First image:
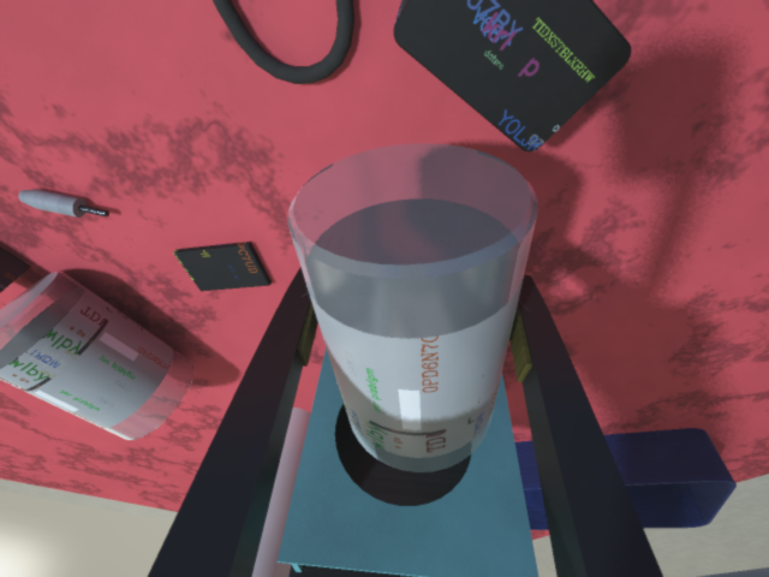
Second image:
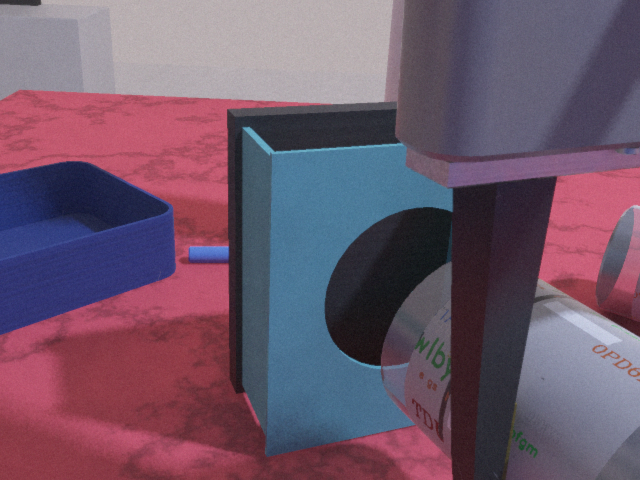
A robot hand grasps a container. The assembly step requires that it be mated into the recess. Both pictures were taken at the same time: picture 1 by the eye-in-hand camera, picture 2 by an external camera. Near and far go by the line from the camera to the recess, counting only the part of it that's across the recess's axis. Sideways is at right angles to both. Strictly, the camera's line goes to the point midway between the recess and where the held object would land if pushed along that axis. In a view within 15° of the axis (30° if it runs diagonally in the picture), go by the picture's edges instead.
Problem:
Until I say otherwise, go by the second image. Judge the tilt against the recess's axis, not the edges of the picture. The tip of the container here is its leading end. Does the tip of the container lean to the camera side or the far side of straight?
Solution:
It leans to the camera side, by 6°.

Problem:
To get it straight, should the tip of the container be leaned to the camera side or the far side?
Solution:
Lean it 6° to the far side.

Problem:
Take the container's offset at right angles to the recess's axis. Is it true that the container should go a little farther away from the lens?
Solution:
Yes

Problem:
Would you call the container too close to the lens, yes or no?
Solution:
Yes

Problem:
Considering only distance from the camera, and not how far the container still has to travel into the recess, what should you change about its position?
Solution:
Move it farther from the camera

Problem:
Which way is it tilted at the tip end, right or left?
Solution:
left

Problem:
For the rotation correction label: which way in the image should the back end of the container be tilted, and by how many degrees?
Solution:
Left, 6°
